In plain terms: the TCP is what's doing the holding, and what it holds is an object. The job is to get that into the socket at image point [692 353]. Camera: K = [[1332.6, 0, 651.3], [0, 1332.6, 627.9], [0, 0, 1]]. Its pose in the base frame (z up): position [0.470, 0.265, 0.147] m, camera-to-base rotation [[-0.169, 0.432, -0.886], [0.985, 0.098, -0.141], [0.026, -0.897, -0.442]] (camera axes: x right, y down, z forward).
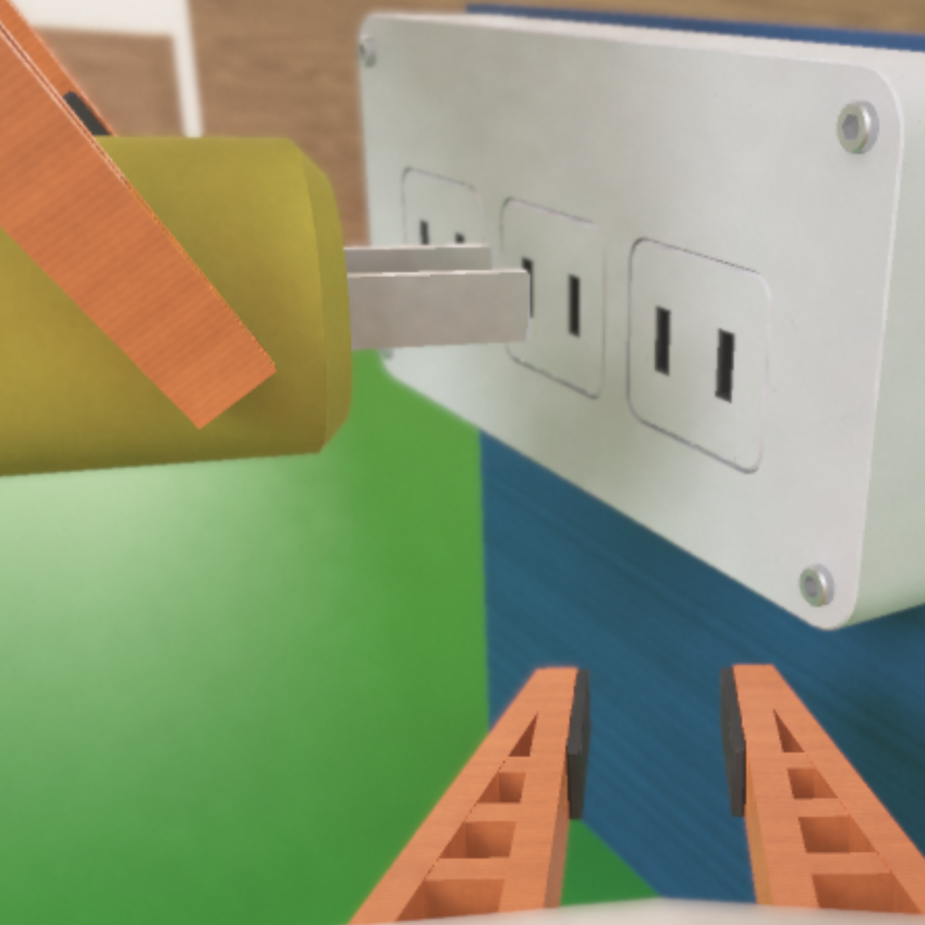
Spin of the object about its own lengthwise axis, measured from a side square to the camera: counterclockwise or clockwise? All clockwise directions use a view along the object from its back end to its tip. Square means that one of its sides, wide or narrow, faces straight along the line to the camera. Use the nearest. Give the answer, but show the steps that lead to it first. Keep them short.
Across its tip, its midline runs from (509, 257) to (509, 323)
Square to the camera, that would run from (507, 256) to (511, 324)
So it's rolled about 12° clockwise
Answer: Clockwise

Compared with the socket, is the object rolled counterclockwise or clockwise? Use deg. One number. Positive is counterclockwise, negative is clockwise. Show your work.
Across its tip, its midline runs from (509, 257) to (509, 323)
Matched to the socket, that would run from (509, 257) to (509, 323)
So it's rolled about 0°
Answer: 0

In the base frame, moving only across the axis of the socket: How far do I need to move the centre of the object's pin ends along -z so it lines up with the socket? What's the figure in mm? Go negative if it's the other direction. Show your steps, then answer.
Move down in the image ≈ 8.7 mm, along [0.20, 0.19, -0.96]
Move farther from the camera ≈ 13.8 mm, along [-0.70, -0.66, -0.27]
z: 8.7 × -0.96 + 13.8 × -0.27 = -12.1 mm
Answer: 12.1

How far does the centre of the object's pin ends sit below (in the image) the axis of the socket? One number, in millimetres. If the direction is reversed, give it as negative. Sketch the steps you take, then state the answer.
Tip at (509, 290), socket at (692, 353)
Gap along the axis ≈ 29.6 mm
Pushed straight in, it lands at (756, 264)
Its miss has a component of 80.1 px up in the image
Scale that way ≈ 9.18 px/mm
Offset = 80.1 / 9.18 = 8.7 mm
Answer: -8.7

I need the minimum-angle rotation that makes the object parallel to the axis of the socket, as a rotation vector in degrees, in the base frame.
[1, 1, 12]

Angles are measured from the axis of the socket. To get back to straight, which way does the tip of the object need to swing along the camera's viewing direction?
Away from the camera

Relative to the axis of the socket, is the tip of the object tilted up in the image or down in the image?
Down

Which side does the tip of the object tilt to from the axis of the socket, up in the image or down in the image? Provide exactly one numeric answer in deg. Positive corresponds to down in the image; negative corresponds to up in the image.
4

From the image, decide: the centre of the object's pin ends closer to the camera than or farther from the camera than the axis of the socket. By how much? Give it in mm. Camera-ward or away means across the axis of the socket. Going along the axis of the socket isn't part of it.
Closer, 13.8 mm

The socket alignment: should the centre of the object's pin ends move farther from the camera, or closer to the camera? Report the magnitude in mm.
Farther, 13.8 mm
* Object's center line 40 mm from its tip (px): (55, 306)
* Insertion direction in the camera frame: [0.83, -0.22, 0.50]
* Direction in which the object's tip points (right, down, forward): [0.93, -0.12, 0.35]
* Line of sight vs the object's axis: 74 deg
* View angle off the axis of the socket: 56 deg
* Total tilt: 12 deg
